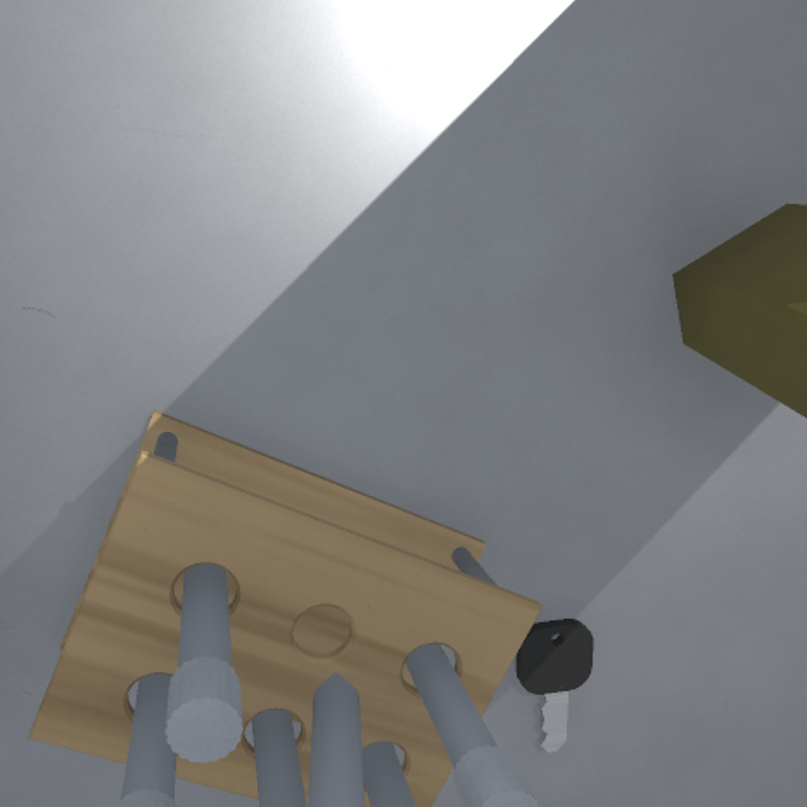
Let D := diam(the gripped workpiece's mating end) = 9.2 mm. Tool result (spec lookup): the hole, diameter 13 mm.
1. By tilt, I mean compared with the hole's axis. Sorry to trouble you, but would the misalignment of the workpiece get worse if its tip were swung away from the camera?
Yes

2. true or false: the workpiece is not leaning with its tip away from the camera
false

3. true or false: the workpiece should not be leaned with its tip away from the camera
true

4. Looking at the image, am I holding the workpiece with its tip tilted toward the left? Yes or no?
No

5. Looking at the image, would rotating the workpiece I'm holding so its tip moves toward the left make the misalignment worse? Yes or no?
No

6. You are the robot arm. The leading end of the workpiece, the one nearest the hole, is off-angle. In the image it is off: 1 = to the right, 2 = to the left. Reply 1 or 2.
1

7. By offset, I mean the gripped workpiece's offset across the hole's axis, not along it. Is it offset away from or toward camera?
Away

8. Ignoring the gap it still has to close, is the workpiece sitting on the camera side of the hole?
No
